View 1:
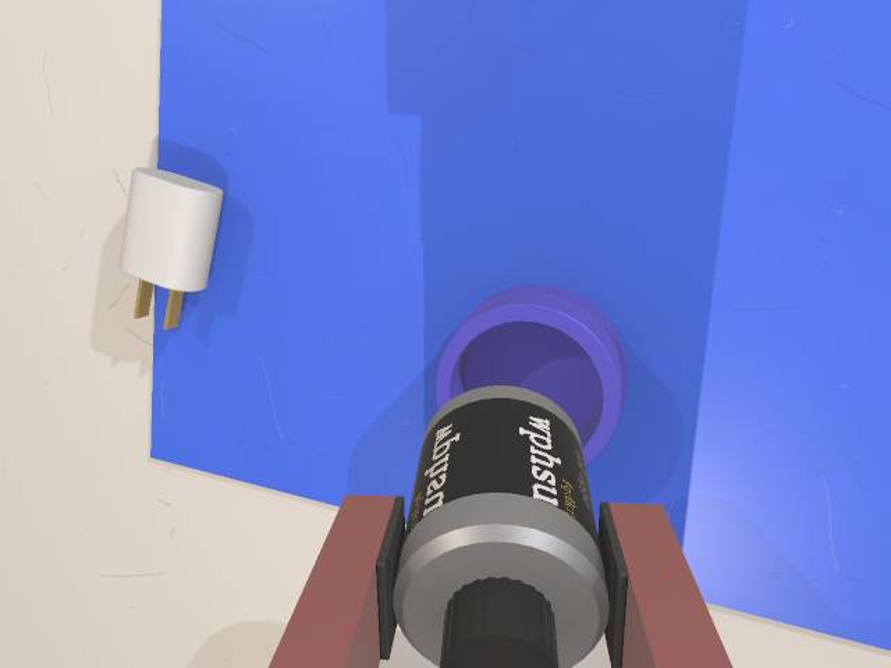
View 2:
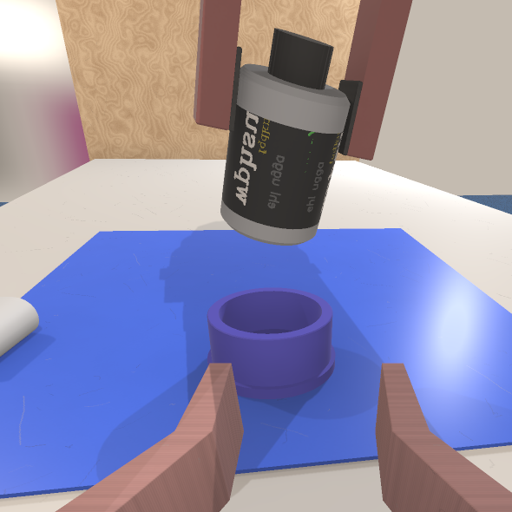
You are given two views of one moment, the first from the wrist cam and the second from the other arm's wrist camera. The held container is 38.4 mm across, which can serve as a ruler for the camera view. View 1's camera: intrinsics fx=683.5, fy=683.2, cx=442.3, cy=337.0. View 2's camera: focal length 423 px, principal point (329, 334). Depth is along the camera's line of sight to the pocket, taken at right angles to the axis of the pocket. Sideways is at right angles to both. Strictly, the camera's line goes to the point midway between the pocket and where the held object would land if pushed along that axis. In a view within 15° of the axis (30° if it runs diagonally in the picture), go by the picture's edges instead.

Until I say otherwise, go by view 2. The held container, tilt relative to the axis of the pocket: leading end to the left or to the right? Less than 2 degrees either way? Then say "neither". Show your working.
Leading end at (268, 224)
50 mm back along its center line: (295, 85)
If it were straight, that would be at (264, 79)
The difference has a component of 30.3 px to the right
At about 2.97 px/mm, that's 30.3 / 2.97 = 10.2 mm
Its rear end leans asin(10.2 / 50) = 12° that way, so its leading end points to the left
=> Left
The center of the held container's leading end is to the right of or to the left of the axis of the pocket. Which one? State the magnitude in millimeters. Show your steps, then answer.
Leading end at (268, 224), pocket at (271, 310)
Gap along the axis ≈ 38.5 mm
Pushed straight in, it lands at (271, 311)
Its miss has a component of 0.7 px to the right
Scale that way ≈ 2.27 px/mm
Offset = 0.7 / 2.27 = 0.3 mm
=> Right, 0.3 mm
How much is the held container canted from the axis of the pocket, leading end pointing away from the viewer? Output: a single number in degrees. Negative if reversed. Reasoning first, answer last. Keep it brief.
If it were straight, the held container would be seen about 77° from end-on
It's seen about 67° from end-on
Its rear end leans 77 - 67 = 10° toward the viewer, so its leading end points away from the viewer
=> 10
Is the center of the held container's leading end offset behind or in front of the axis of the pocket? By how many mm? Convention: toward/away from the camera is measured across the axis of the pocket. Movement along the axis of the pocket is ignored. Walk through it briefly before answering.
View 2: leading end at (268, 224), pocket at (271, 310)
View 1: leading end at (501, 450), pocket at (524, 396)
Let g be the gap along the axis, d the offset away from view 2's camera, and s the offset to the right in view 2
s ≈ 0.3 mm
In view 2 it looks 34.3 mm out along the axis: 0.91 g + 0.41 d = 34.3
In view 1 it looks 14.3 mm out along the axis: 0.33 g - 0.92 d - 0.22 s = 14.3
Solving: g = 38.5 mm, d = -1.8 mm
=> In front, 1.8 mm
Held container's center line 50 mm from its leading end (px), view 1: (499, 611)
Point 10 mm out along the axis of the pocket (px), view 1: (519, 407)
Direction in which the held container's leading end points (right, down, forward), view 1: [0.08, -0.42, 0.90]
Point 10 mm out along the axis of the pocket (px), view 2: (270, 289)
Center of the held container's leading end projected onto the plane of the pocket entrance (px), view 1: (524, 402)
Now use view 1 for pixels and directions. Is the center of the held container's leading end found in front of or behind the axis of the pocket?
Behind
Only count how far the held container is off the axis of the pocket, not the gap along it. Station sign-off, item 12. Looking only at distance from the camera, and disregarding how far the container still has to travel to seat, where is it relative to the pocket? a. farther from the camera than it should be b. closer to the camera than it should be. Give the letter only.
a
